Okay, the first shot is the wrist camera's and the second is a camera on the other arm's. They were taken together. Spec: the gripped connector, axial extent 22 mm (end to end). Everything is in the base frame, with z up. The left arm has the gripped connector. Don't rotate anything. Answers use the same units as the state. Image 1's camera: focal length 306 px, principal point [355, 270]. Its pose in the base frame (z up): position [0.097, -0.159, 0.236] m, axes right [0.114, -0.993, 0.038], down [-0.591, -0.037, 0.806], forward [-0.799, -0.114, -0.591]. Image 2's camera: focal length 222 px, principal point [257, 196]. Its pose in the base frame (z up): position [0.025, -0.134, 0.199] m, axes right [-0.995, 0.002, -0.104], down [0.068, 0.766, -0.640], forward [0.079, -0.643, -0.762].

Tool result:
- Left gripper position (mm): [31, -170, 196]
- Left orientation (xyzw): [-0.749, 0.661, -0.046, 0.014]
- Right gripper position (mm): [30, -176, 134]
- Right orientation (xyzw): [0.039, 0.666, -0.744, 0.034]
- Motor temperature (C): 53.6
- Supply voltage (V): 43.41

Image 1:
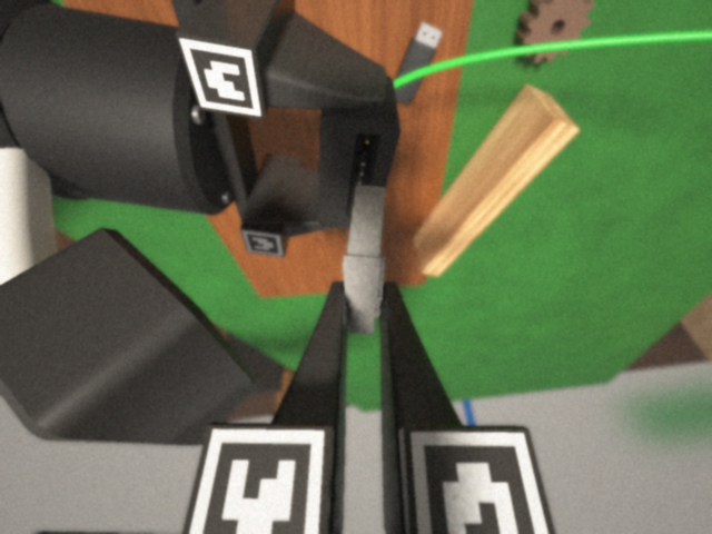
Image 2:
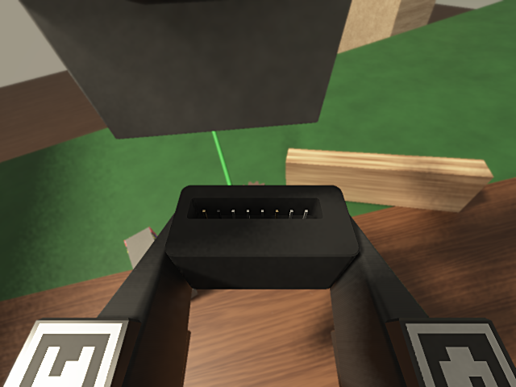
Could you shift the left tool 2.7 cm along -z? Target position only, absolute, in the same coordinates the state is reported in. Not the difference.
[31, -170, 169]

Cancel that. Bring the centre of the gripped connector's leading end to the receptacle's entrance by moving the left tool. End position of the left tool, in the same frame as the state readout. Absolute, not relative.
[27, -170, 168]
